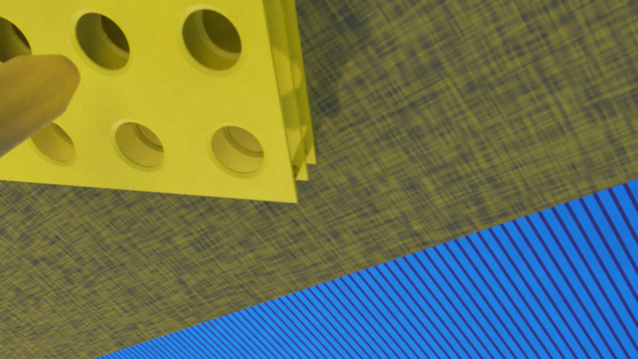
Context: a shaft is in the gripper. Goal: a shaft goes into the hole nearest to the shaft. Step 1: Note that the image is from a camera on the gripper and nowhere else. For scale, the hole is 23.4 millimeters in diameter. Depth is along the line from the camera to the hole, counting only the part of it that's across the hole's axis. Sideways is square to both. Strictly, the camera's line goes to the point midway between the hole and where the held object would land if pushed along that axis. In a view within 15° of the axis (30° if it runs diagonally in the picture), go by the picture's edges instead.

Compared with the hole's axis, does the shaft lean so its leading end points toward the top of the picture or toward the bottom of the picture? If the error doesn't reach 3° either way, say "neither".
neither

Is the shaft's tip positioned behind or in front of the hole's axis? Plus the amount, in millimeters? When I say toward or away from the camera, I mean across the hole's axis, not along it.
In front, 0.1 mm
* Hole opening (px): (100, 43)
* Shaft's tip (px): (64, 71)
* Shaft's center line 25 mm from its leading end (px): (12, 103)
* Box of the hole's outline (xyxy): [73, 13, 128, 71]
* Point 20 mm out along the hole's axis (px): (68, 64)
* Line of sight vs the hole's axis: 43°
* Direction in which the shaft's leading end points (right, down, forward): [0.28, -0.56, 0.78]
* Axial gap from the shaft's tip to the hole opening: 23.5 mm
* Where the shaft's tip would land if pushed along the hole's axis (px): (102, 46)
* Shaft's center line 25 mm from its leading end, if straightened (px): (13, 104)
